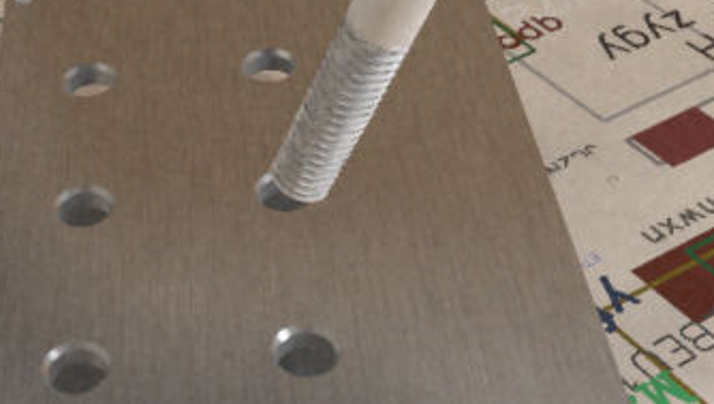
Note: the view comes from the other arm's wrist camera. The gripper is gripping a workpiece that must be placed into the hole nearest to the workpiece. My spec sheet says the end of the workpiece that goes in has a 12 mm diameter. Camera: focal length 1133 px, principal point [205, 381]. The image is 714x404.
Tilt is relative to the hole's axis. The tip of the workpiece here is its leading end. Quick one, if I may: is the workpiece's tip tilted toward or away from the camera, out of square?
Away
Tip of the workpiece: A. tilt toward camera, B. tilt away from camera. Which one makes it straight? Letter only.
A
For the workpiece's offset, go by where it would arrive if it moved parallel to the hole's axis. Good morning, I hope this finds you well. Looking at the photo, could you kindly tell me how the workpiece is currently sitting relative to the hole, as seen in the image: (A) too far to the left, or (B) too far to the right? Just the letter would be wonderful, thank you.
A
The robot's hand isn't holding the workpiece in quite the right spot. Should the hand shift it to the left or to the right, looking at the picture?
It should shift it to the right.
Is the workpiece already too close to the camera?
No
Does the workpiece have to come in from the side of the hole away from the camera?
Yes
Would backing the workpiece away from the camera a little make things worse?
Yes
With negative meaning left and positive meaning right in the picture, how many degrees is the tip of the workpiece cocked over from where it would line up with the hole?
-22°
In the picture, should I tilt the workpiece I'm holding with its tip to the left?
No
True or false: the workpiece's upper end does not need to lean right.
true
